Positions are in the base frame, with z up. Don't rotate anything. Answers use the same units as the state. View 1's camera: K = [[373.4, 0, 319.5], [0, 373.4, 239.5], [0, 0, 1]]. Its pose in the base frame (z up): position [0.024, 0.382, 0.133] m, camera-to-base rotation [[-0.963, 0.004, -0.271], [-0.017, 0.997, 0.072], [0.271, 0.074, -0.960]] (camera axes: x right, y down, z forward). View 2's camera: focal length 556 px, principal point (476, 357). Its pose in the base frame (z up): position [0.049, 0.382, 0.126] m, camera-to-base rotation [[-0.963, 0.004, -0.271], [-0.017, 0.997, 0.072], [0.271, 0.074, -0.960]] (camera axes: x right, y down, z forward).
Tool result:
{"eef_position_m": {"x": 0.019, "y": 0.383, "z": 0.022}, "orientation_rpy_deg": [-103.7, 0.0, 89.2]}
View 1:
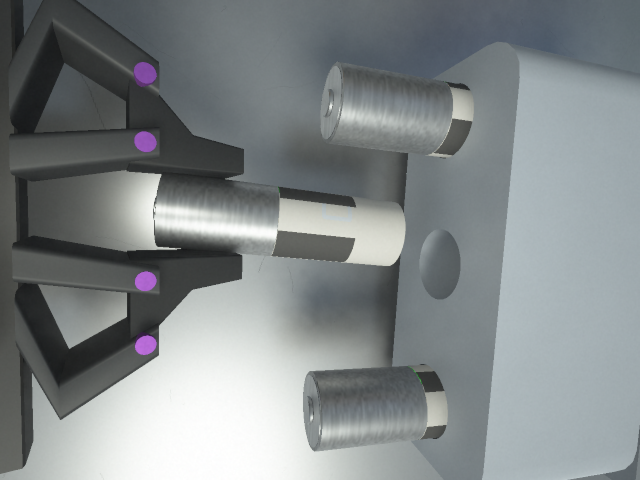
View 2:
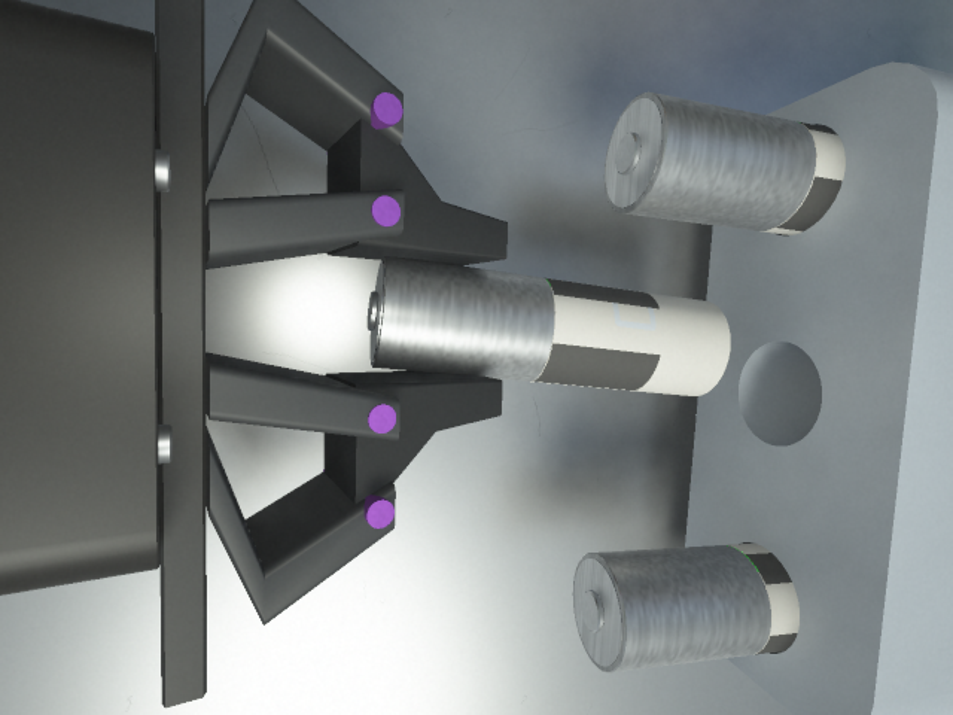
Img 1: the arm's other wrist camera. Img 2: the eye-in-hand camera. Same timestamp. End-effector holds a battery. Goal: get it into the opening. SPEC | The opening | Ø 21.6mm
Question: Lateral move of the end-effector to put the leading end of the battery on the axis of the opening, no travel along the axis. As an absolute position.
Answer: {"x": 0.019, "y": 0.391, "z": 0.033}

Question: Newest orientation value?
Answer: [-103.7, 0.0, 89.2]
